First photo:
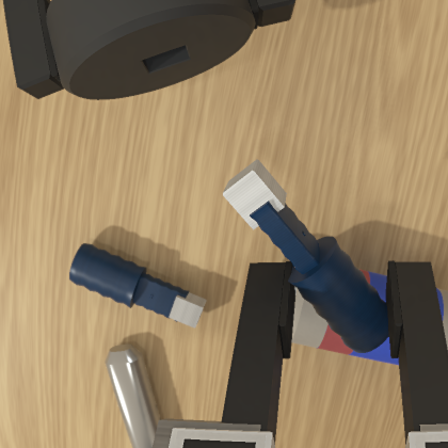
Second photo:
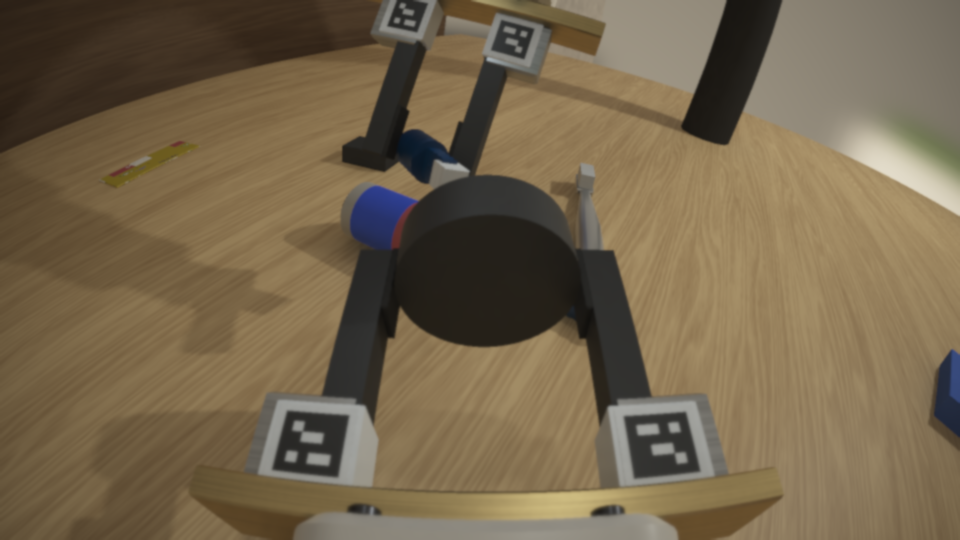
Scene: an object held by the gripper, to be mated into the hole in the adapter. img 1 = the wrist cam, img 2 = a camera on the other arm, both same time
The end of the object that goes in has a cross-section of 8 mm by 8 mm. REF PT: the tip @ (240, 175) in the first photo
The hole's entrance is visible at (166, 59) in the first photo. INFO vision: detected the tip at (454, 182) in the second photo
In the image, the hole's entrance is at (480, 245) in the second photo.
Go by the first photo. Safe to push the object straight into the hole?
Not yet. Tilt the object's rear end 22° left and 14° to the near side, pivoting on its tip. Roll it 18° clockwise, as seen from its rear end. Move the object 7.0 mm left. Then guide it straight in.
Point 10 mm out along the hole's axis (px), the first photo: (180, 103)
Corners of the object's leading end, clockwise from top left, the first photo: (228, 180), (256, 159), (252, 170), (222, 193)
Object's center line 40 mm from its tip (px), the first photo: (355, 310)
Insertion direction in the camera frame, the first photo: [-0.31, -0.94, -0.17]
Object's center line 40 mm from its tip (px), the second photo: (416, 151)
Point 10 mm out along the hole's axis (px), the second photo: (479, 220)
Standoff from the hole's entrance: 28.3 mm
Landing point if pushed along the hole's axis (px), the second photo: (452, 245)
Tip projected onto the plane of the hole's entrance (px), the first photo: (198, 48)

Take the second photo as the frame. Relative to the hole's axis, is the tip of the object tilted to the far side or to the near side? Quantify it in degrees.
Near side, 14°
